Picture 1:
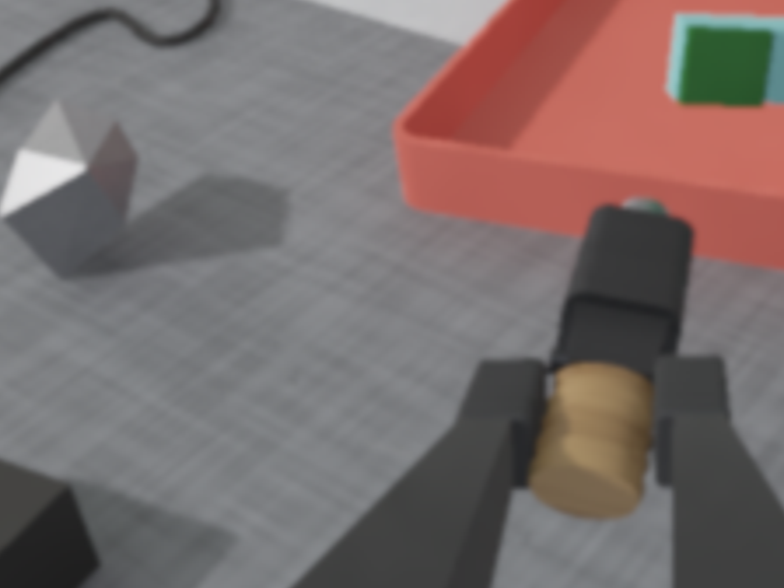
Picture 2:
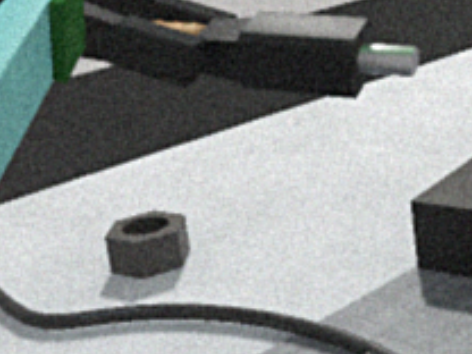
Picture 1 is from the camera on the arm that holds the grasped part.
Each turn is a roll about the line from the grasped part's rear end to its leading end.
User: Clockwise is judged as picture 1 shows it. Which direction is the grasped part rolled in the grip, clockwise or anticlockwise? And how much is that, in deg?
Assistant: Clockwise, 11°
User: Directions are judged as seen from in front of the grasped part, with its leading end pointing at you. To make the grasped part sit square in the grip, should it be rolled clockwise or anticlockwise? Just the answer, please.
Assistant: Clockwise
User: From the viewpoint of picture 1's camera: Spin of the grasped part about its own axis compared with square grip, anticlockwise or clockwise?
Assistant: Clockwise
